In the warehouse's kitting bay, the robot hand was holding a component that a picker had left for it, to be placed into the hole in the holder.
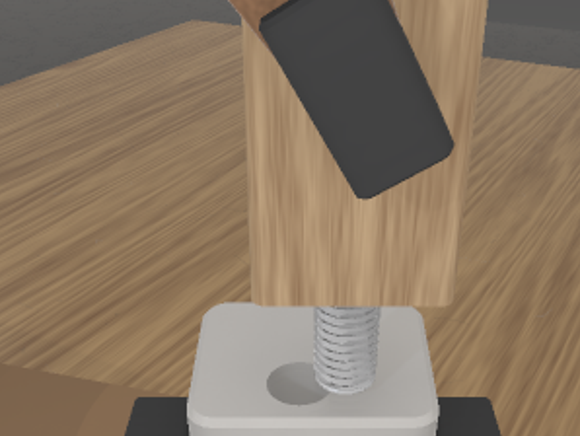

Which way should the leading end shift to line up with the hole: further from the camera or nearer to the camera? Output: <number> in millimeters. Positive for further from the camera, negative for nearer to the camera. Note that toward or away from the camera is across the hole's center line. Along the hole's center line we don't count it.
0
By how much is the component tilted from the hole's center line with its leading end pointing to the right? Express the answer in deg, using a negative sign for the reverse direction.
0.0
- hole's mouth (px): (299, 383)
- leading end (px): (344, 375)
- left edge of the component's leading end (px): (314, 375)
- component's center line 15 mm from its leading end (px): (347, 297)
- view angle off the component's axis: 49.9 degrees
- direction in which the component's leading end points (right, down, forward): [0.00, 0.74, 0.67]
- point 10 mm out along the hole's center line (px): (298, 333)
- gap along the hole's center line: 1 mm
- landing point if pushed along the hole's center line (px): (344, 382)
